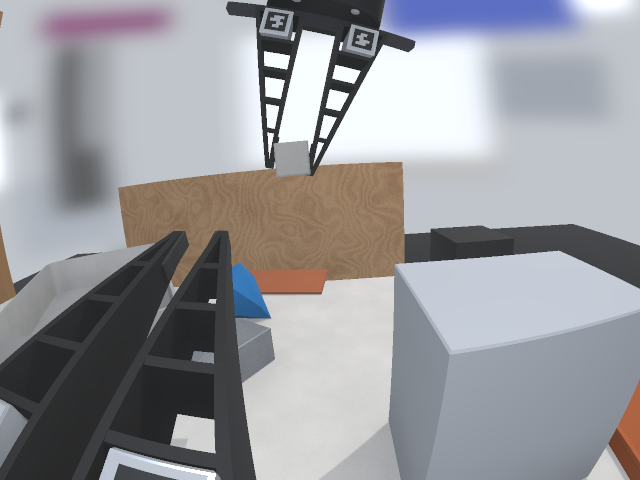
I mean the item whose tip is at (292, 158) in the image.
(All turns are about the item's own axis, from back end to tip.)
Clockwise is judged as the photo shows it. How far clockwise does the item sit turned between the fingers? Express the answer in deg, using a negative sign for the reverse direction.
-16
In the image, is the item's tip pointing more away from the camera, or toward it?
Toward
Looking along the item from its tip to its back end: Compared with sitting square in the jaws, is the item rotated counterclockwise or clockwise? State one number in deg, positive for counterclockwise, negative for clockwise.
16
